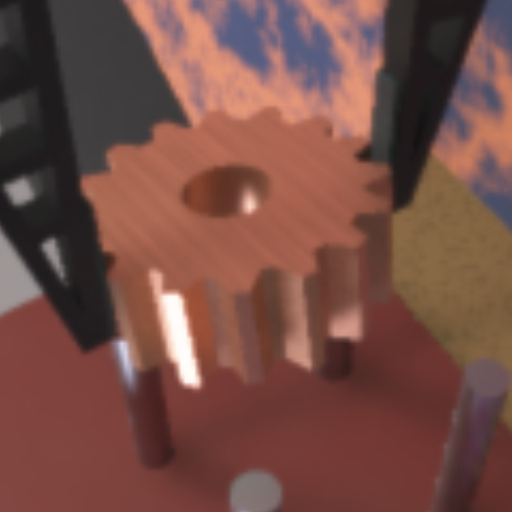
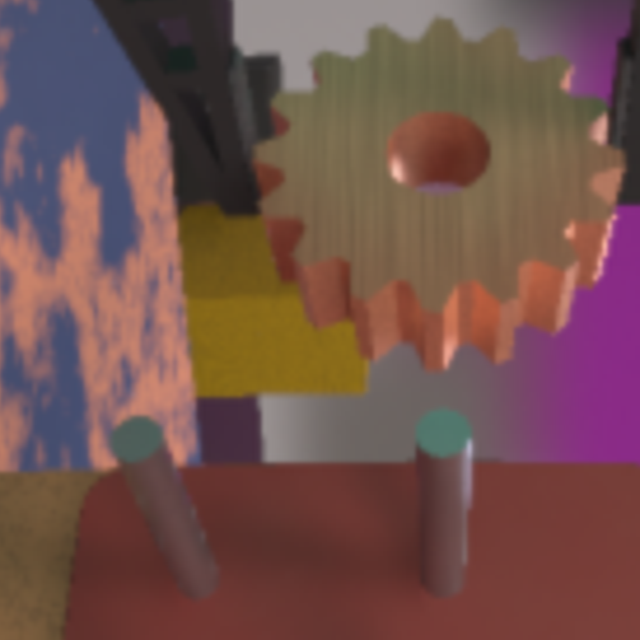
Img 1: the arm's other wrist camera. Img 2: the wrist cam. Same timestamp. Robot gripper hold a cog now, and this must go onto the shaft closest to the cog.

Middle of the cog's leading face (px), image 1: (240, 278)
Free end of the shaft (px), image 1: (256, 493)
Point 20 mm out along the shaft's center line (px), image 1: (253, 437)
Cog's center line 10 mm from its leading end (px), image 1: (232, 225)
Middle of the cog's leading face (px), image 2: (438, 221)
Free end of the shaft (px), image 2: (443, 432)
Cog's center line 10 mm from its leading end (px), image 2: (438, 180)
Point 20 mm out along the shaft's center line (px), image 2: (443, 368)
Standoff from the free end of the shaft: 0.059 m
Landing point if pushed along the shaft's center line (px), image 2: (439, 447)
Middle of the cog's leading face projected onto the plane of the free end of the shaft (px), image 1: (251, 479)

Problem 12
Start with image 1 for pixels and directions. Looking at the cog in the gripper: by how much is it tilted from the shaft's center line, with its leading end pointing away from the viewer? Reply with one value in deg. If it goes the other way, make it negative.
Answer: -9

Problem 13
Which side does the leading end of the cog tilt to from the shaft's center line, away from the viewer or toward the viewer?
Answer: Toward

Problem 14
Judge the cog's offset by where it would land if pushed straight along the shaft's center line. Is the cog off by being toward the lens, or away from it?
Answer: Away from the lens, 3 mm.

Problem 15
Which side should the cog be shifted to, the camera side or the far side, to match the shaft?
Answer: The camera side, 3 mm.

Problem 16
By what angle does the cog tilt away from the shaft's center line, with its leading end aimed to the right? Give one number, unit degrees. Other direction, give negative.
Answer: +5

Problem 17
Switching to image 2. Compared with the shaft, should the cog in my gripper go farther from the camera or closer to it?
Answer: It should go farther from the camera.
